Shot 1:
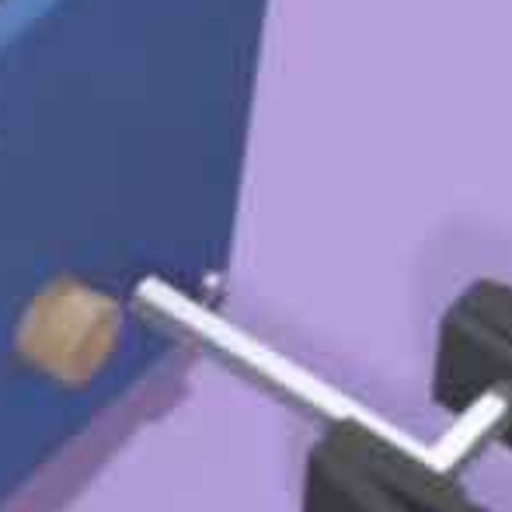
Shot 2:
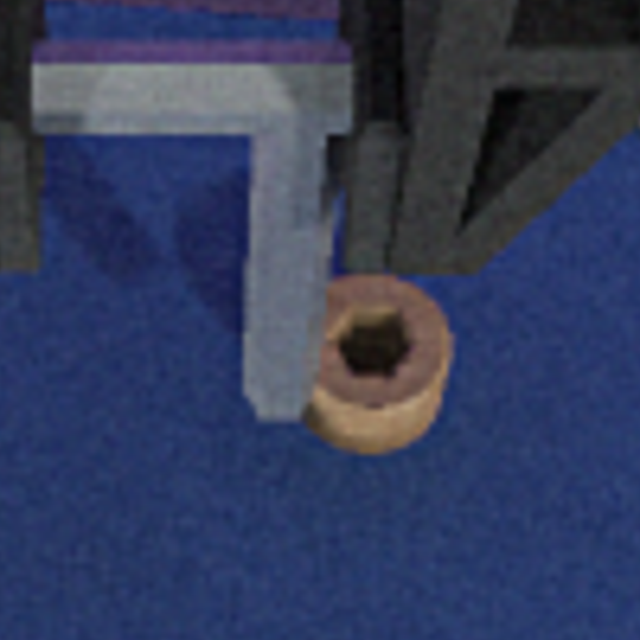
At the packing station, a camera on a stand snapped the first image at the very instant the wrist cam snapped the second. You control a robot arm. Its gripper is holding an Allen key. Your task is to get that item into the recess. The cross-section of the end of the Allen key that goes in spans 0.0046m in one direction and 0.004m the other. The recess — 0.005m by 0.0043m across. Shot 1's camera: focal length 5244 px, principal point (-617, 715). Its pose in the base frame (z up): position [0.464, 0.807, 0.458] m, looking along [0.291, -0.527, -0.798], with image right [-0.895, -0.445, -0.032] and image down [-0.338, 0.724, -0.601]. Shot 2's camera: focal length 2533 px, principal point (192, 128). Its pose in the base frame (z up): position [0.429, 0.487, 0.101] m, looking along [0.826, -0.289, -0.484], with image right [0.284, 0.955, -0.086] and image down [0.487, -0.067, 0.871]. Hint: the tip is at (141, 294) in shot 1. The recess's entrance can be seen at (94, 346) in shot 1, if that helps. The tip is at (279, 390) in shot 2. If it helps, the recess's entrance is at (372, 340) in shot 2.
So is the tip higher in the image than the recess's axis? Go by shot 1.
yes
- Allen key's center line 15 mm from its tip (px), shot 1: (254, 365)
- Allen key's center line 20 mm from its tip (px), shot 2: (290, 247)
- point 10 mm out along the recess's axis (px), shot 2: (382, 272)
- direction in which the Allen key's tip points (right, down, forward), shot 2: [0.00, 0.49, 0.87]
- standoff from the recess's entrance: 1 mm
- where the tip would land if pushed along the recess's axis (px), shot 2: (278, 399)
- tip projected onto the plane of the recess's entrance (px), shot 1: (130, 287)
